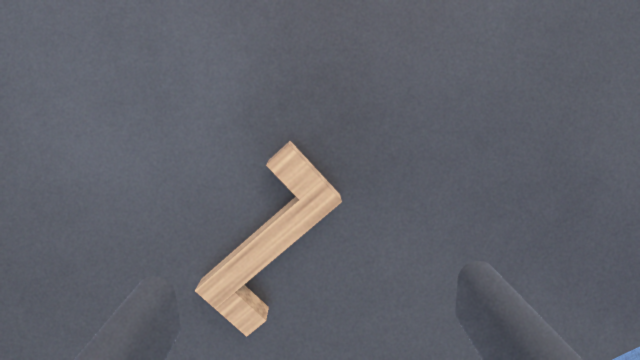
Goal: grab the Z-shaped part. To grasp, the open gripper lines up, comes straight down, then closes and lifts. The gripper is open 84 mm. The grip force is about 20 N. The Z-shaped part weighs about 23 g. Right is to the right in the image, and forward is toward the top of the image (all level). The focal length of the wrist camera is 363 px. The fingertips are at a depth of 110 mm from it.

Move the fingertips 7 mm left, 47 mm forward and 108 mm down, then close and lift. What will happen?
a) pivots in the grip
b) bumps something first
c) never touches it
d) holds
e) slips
c

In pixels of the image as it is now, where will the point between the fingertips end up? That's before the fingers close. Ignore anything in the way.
[301, 113]

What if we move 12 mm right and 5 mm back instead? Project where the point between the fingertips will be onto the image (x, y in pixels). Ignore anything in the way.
[355, 314]

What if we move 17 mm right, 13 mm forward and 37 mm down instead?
[359, 216]

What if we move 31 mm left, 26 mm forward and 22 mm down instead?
[224, 196]

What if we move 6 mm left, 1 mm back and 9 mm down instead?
[297, 286]

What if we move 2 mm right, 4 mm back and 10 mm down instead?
[322, 294]

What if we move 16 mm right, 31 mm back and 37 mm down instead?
[353, 314]

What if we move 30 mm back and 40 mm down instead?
[316, 308]
